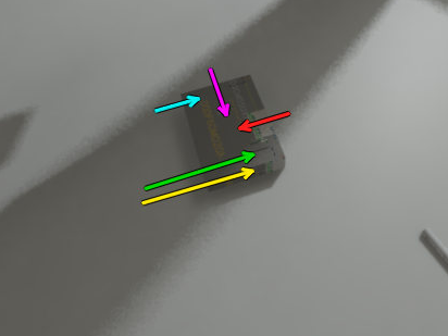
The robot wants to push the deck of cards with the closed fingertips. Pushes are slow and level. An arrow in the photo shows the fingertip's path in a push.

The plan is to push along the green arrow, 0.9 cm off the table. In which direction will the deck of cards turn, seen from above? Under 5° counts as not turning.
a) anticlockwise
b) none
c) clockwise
a

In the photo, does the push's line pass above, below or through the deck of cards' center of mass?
Below it

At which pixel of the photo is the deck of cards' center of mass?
(230, 129)

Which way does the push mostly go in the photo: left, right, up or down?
right

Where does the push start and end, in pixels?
From (145, 188) to (252, 154)
